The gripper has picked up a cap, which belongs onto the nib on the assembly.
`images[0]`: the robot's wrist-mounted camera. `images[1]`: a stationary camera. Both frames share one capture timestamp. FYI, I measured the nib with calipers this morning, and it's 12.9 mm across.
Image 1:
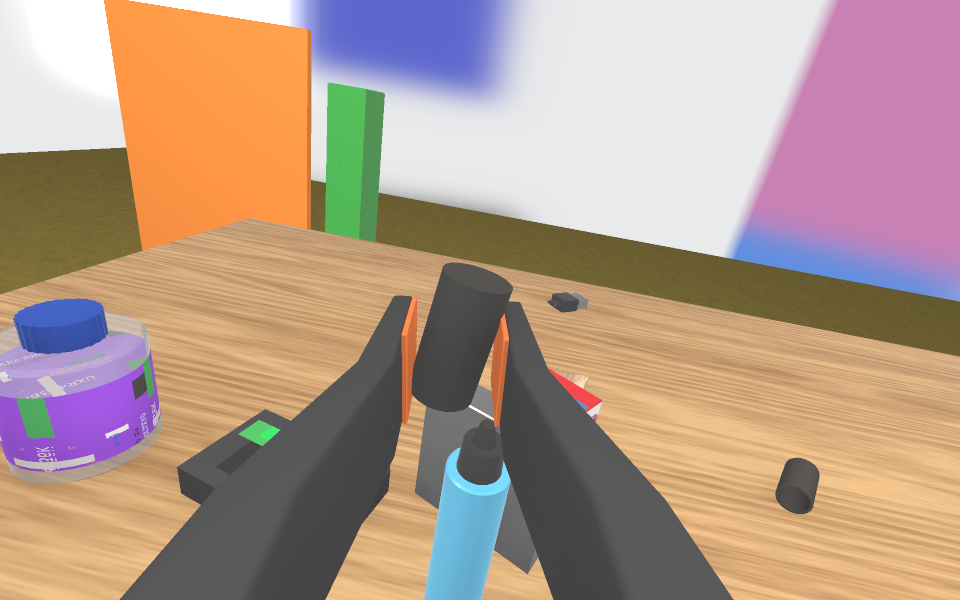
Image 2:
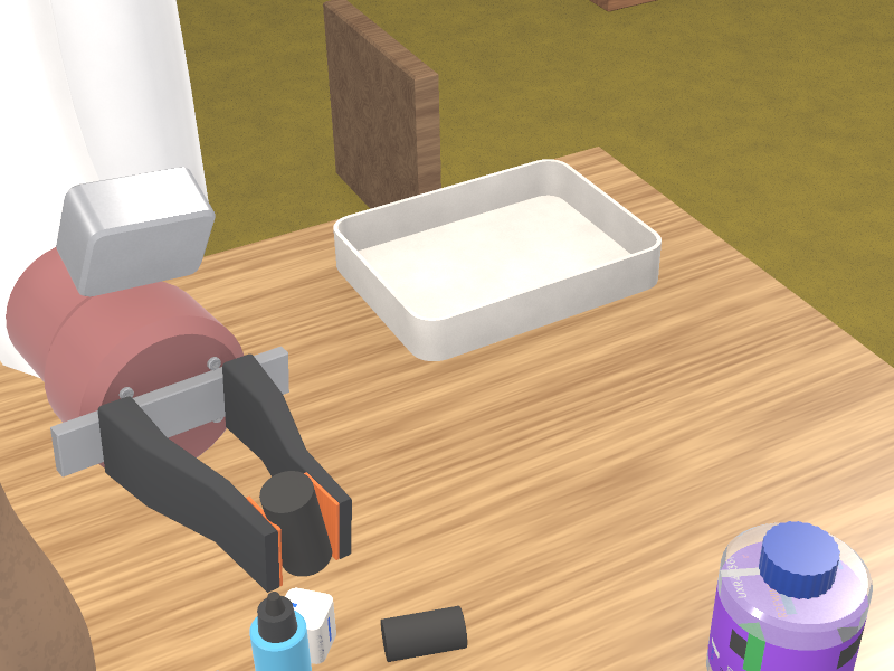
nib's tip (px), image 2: (273, 596)
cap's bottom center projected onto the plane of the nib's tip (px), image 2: (309, 575)

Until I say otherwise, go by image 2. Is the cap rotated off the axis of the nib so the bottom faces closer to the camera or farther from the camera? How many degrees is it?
5 deg farther

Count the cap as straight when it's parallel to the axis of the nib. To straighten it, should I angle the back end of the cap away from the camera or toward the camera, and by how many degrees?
Away from the camera, 5 degrees

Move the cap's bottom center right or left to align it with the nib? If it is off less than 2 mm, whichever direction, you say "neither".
left
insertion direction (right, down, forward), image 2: [0.02, 0.81, 0.59]
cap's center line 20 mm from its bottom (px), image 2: (294, 516)
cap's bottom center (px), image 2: (306, 555)

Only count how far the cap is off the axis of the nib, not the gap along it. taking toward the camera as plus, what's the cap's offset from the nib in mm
-7 mm
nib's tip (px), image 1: (488, 423)
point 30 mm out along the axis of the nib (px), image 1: (508, 323)
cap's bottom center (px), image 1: (440, 391)
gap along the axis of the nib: 9 mm
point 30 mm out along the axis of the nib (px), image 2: (264, 528)
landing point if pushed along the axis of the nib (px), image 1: (436, 419)
